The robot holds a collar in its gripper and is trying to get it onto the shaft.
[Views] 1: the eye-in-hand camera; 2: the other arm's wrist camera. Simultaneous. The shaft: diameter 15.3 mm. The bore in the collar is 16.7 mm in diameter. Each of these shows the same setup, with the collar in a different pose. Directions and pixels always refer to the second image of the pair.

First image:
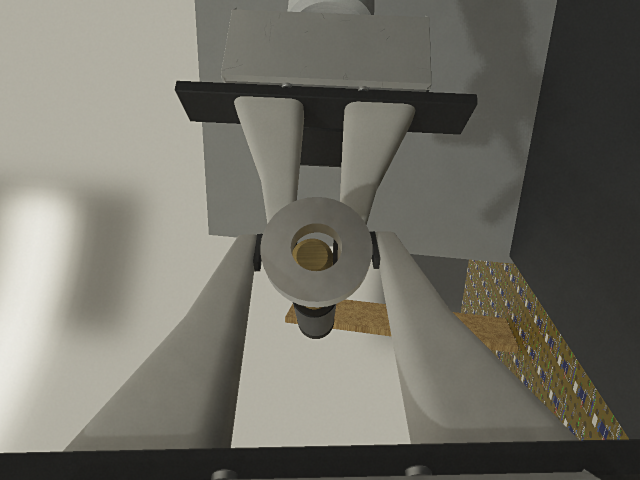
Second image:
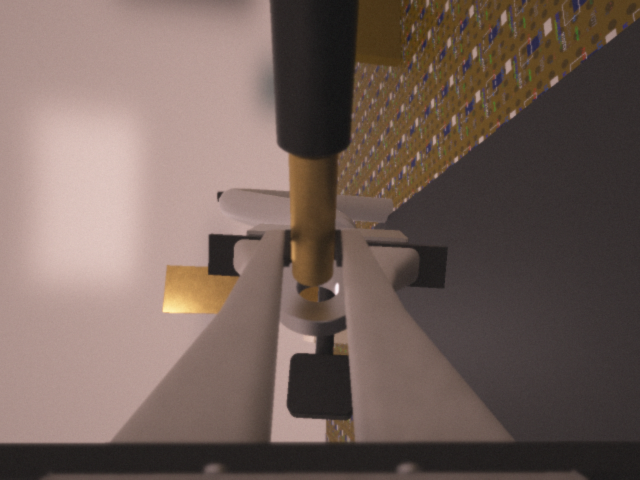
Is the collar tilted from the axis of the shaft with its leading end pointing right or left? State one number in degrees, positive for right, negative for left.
0
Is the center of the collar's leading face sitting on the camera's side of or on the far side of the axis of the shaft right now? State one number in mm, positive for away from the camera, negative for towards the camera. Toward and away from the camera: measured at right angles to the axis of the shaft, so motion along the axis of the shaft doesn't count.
2
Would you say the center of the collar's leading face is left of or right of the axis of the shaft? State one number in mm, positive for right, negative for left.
2
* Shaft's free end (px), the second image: x=312, y=276

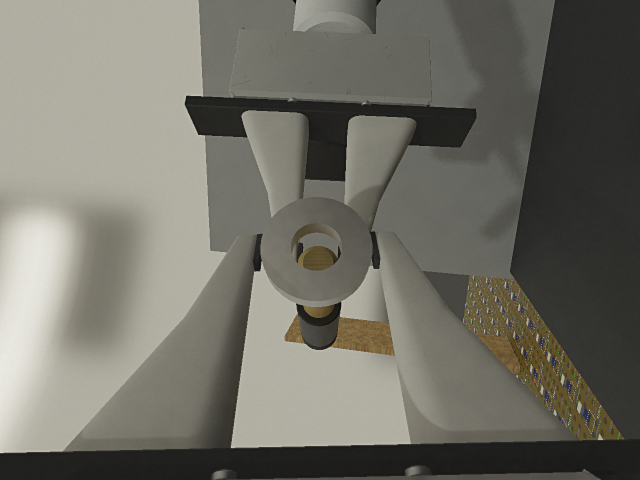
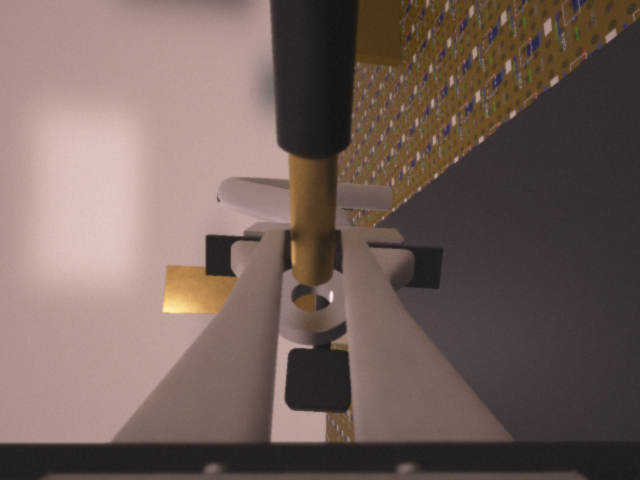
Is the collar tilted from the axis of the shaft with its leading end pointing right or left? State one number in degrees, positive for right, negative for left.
0
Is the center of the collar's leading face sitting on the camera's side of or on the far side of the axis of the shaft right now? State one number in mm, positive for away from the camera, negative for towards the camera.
2
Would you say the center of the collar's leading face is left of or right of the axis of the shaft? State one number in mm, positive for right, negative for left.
0
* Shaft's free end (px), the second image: x=312, y=276

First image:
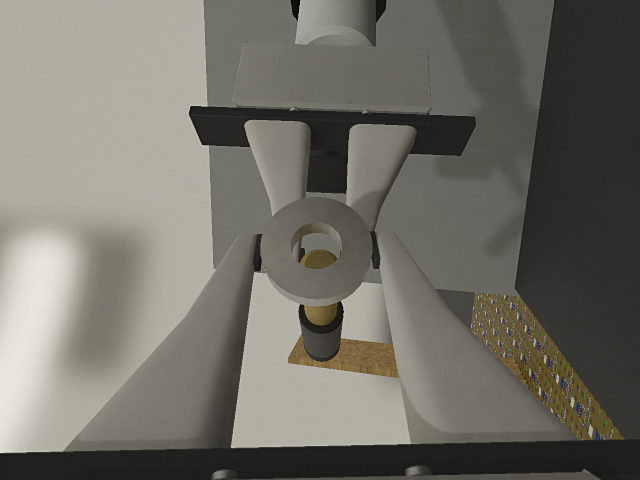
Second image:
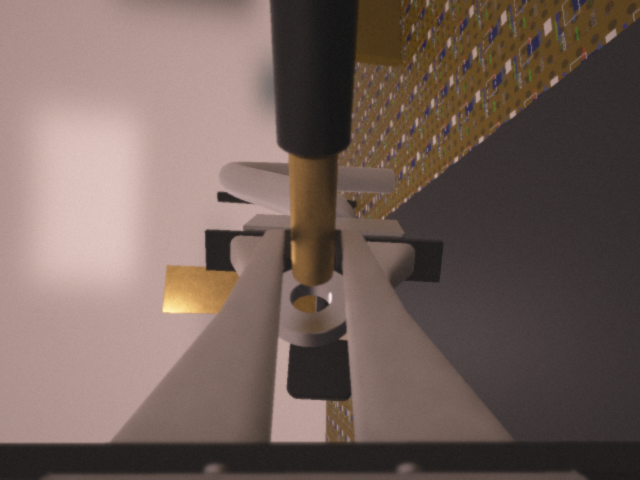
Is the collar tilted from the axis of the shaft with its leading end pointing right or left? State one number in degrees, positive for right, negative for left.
-1
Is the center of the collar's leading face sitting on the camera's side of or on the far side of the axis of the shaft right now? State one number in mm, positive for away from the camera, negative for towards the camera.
2
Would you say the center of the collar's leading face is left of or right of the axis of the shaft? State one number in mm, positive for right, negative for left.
-1
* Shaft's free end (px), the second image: x=312, y=276

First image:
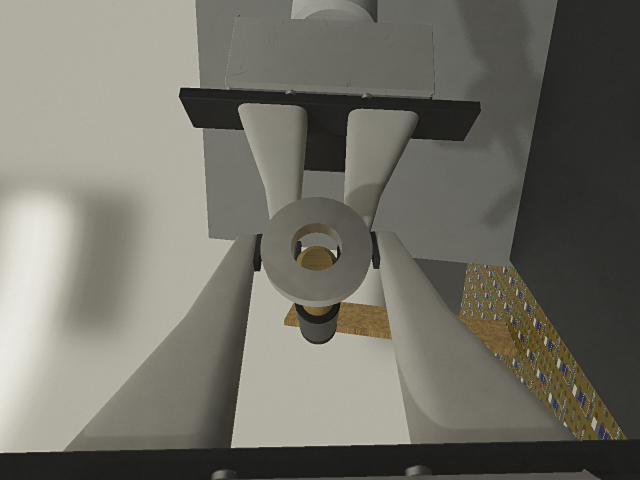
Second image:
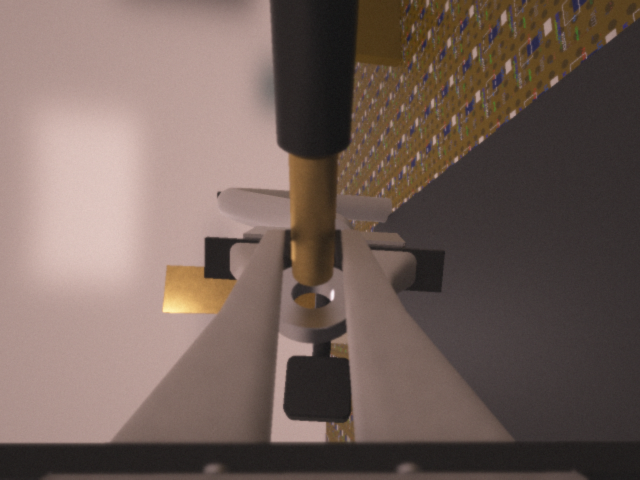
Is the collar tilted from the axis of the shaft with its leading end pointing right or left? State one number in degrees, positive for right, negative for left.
0
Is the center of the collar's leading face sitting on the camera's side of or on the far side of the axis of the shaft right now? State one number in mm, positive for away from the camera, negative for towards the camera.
0
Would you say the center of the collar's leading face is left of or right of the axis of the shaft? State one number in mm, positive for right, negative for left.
0
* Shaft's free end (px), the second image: x=312, y=276

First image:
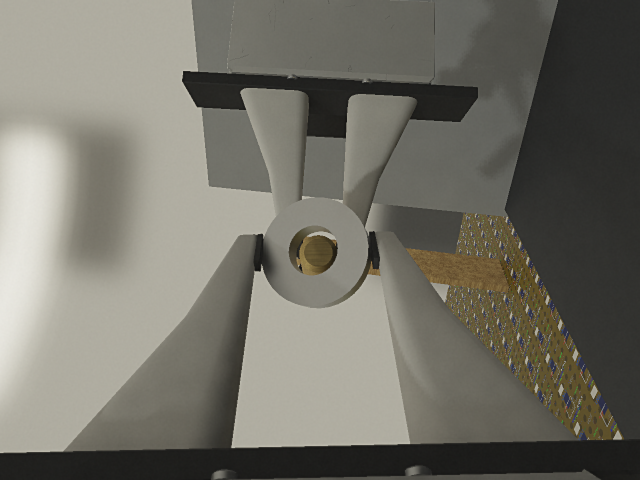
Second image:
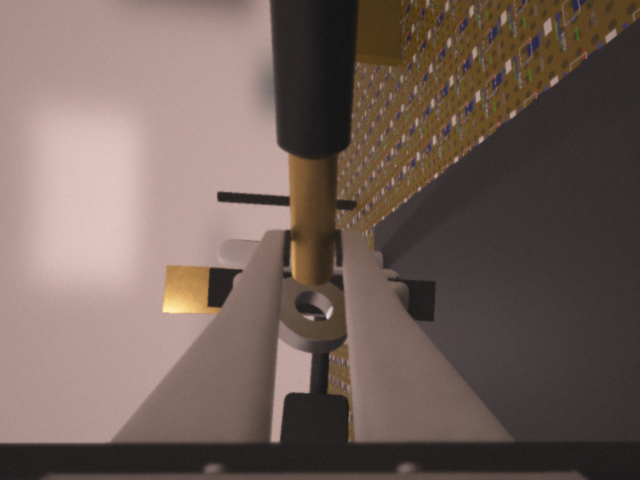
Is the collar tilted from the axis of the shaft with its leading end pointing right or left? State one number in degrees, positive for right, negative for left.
15
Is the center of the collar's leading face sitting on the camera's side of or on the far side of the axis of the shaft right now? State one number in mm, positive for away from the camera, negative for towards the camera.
5
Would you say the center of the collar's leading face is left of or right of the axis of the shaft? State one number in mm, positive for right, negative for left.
1
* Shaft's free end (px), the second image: x=312, y=276
